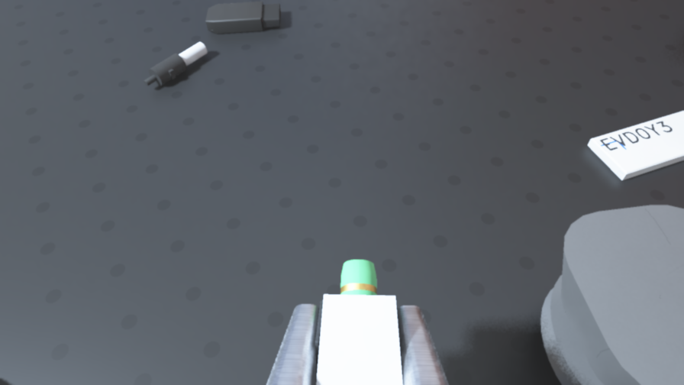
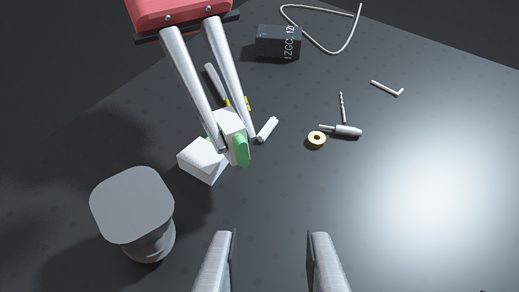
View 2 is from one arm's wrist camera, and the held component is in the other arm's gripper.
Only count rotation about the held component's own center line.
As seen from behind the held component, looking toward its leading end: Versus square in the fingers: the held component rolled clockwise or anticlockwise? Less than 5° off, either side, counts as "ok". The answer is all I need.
ok
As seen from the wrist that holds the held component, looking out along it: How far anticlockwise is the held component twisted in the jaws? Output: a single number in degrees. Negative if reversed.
-1
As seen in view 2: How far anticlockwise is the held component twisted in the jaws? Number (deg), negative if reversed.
1
